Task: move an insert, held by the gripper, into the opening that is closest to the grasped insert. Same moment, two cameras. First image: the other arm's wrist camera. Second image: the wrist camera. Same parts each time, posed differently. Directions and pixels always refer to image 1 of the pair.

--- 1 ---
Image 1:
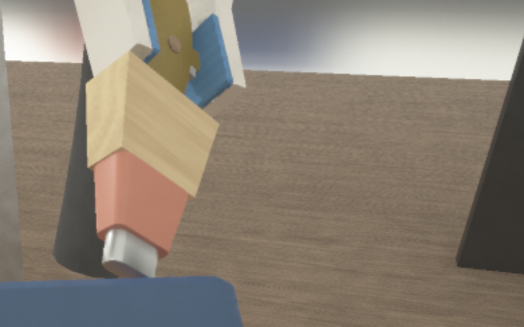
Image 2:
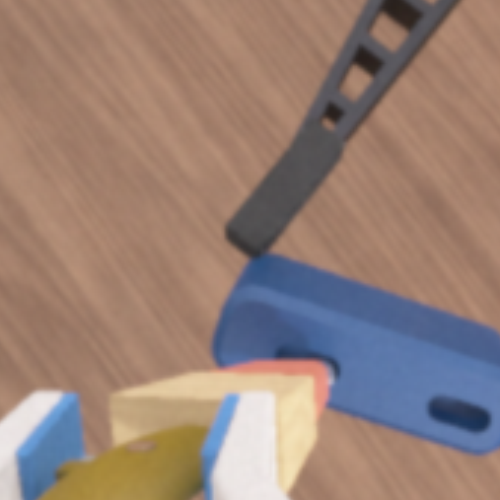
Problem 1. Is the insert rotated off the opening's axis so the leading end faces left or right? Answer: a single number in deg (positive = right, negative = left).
-17
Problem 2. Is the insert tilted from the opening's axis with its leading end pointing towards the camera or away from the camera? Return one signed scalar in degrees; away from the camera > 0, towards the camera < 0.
-8
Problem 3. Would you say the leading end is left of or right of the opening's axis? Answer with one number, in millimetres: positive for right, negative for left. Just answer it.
+0.2
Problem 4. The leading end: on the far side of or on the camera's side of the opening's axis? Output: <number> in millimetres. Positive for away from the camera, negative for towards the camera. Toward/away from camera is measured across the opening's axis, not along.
+0.1
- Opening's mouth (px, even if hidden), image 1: (131, 296)
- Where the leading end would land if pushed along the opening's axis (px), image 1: (132, 296)

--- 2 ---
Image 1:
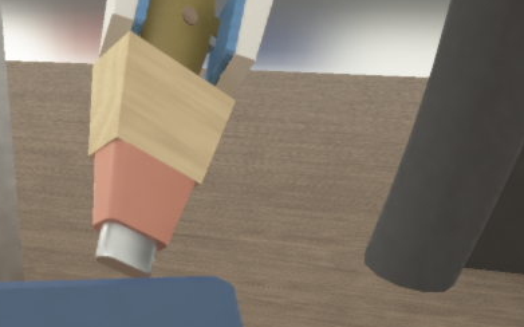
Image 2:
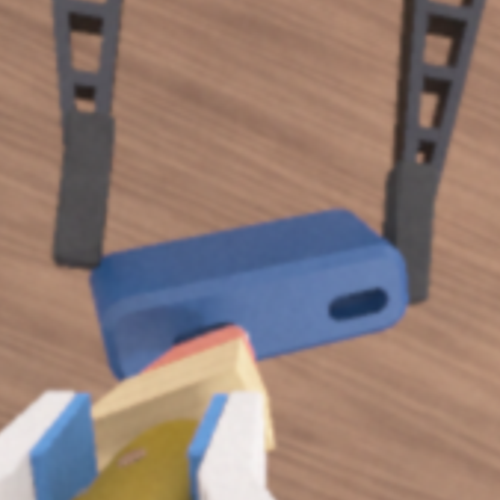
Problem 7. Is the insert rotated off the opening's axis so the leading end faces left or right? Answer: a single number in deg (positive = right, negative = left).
-22
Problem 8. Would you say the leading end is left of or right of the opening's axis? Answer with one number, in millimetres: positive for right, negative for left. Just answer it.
-0.6
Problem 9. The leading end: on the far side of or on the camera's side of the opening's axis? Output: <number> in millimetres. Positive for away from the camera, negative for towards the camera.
-1.6
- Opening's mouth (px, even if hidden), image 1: (131, 296)
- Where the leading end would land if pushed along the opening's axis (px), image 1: (127, 294)

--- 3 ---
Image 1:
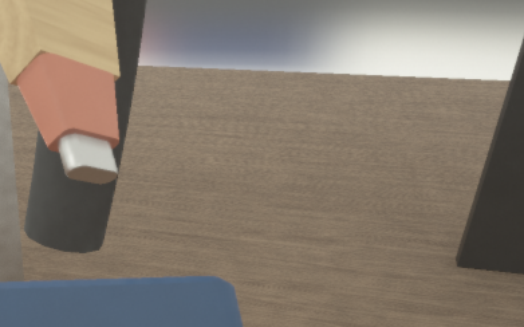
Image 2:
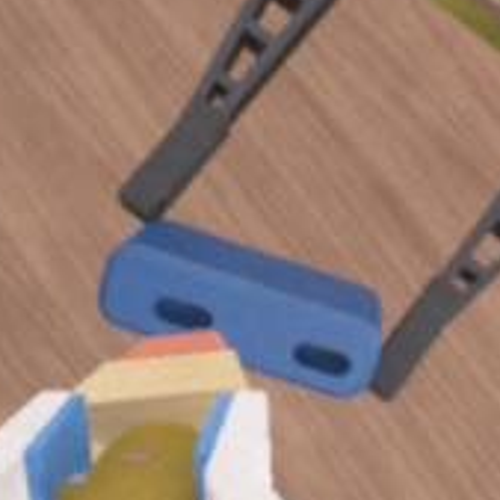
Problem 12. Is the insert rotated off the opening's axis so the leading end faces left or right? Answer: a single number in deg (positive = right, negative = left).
+5
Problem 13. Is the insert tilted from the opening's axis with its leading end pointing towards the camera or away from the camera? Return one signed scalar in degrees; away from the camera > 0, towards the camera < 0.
+4
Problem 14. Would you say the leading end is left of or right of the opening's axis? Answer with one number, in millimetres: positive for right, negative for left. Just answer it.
-3.1
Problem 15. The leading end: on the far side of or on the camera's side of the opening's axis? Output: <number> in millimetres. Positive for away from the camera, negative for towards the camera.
-5.6
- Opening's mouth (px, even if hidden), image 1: (131, 296)
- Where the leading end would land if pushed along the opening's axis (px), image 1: (113, 289)
